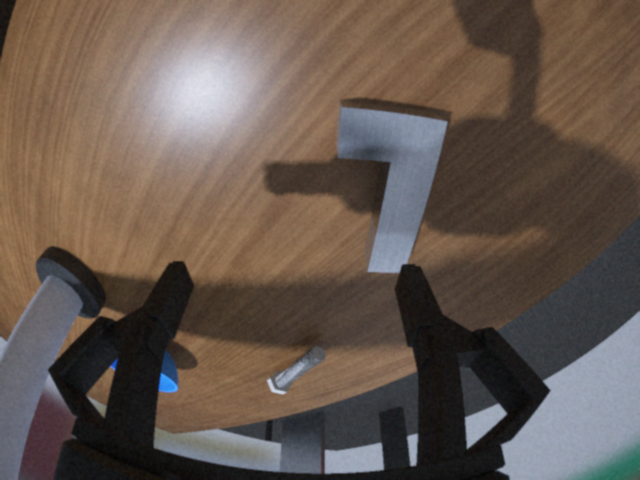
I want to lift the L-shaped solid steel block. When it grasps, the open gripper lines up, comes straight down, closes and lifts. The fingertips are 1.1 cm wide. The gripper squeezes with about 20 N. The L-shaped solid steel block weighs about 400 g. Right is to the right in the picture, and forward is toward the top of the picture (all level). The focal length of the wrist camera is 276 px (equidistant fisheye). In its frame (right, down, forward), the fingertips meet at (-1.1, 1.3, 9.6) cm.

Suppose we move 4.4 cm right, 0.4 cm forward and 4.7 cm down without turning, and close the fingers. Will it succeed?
No
